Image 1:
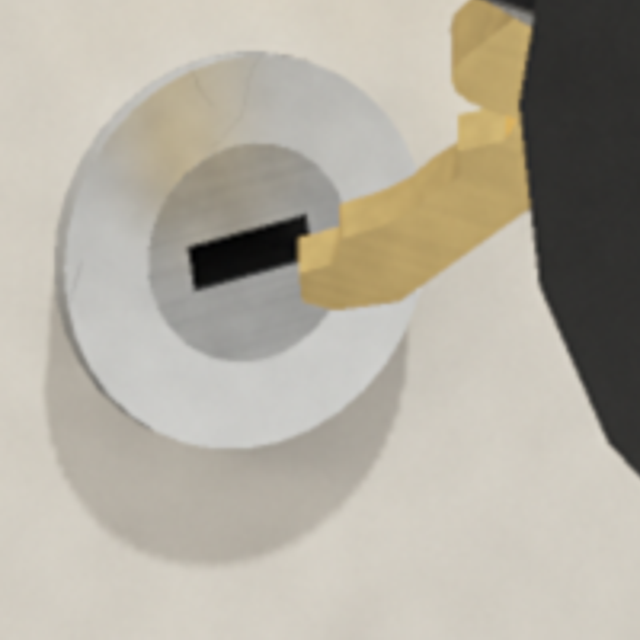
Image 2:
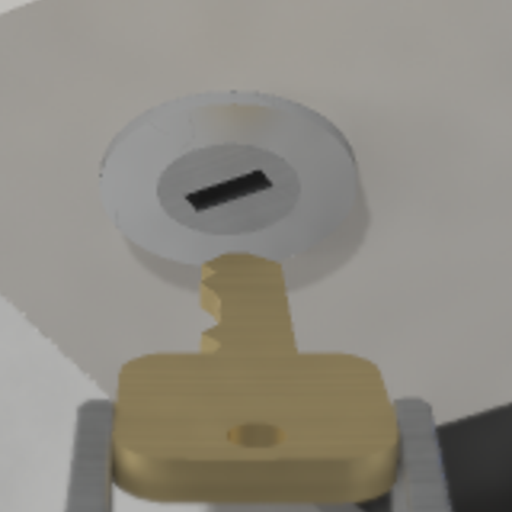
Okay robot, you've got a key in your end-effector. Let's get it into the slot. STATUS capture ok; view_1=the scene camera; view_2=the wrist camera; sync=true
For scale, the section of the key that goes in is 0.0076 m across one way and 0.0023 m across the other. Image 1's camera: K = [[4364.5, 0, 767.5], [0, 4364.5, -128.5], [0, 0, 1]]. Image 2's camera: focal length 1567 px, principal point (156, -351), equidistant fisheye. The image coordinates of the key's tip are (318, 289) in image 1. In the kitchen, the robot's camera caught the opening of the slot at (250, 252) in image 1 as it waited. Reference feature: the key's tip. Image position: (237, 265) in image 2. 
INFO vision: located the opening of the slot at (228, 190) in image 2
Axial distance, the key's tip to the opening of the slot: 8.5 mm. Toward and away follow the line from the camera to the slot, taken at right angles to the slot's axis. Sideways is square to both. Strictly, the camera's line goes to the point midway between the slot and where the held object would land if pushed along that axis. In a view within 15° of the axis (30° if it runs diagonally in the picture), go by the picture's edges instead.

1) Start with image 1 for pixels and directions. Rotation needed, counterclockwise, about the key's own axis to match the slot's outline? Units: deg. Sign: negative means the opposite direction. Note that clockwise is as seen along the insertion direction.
29

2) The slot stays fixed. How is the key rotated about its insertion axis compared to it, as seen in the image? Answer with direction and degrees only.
clockwise 29 degrees

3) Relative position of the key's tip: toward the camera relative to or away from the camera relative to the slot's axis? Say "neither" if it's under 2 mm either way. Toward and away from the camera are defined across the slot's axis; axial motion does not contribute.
neither

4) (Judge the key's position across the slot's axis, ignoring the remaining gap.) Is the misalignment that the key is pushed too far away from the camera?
Yes

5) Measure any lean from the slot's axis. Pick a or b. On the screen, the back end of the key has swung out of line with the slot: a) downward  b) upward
b
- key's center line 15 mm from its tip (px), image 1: (457, 187)
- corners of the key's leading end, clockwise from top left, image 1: (302, 267), (334, 276), (334, 311), (302, 302)
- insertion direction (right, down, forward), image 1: [-0.53, -0.09, 0.84]
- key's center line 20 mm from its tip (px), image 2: (245, 344)
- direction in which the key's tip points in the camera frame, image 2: [0.02, 0.06, 1.00]
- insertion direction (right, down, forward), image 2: [0.02, -0.51, 0.86]
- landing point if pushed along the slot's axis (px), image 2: (235, 194)
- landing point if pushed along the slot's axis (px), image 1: (257, 264)

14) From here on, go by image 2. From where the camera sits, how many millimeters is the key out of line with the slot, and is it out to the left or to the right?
0.7 mm, to the right

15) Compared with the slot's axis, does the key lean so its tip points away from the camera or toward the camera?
away

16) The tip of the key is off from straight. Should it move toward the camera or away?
toward
